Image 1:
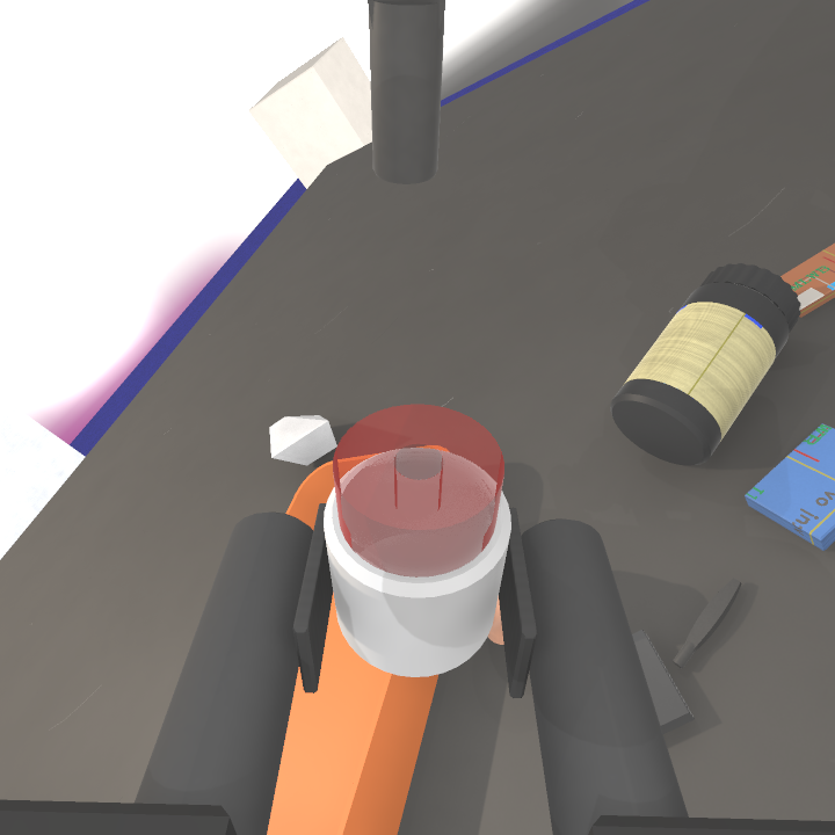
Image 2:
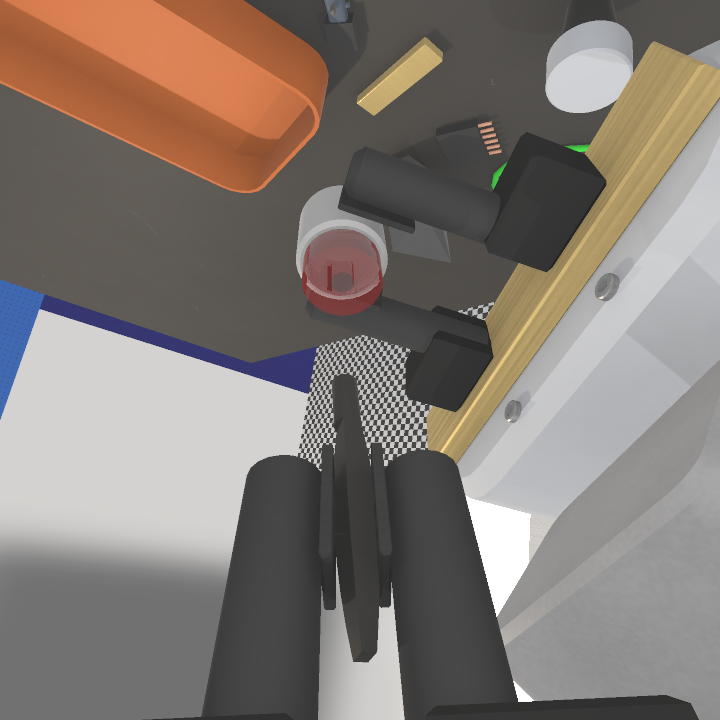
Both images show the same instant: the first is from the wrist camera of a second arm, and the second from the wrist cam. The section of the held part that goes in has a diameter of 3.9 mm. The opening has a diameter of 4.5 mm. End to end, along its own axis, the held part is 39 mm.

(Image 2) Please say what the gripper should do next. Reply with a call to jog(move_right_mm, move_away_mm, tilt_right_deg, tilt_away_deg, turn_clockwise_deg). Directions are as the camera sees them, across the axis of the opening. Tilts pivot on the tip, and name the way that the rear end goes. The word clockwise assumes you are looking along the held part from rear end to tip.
jog(0.0, -1.3, -2, 0, 0)
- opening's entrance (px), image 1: (418, 460)
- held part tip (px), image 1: (405, 171)
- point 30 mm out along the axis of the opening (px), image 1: (427, 93)
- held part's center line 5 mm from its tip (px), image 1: (406, 80)
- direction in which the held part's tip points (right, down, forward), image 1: [-0.02, 0.72, 0.70]
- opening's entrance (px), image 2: (342, 282)
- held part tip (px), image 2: (344, 382)
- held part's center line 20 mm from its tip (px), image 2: (352, 494)
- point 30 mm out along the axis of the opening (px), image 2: (345, 396)
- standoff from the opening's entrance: 25.8 mm
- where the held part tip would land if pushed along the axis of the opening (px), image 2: (342, 288)
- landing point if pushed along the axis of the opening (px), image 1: (405, 462)

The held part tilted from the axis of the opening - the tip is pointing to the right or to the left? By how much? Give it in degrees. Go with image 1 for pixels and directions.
1° left

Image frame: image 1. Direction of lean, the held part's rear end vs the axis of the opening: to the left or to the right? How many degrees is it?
1° right

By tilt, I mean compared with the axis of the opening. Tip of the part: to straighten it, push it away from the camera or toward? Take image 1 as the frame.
Toward
